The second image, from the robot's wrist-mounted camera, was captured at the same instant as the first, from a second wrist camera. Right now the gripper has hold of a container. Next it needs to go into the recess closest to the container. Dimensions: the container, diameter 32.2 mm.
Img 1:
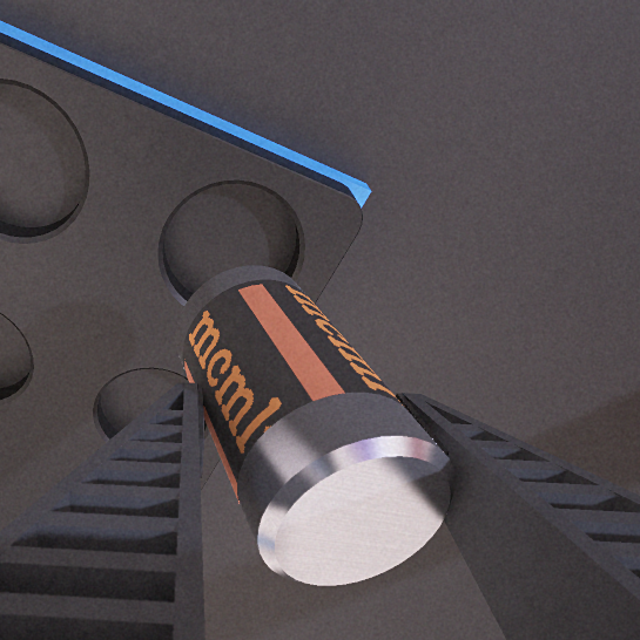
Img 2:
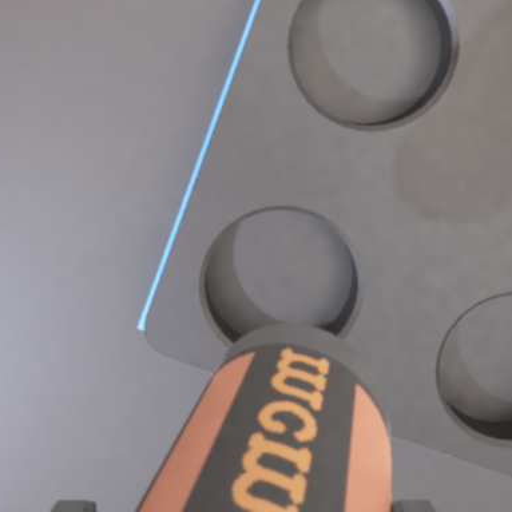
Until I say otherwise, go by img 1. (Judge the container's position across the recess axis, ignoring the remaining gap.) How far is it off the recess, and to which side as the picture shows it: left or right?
1 mm to the right
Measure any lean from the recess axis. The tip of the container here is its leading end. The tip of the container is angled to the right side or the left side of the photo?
It is angled to the left side.
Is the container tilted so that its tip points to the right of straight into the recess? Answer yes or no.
no
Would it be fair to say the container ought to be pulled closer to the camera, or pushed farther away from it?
pushed
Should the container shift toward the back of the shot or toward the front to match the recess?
Toward the back
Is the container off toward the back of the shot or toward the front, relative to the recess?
Toward the front
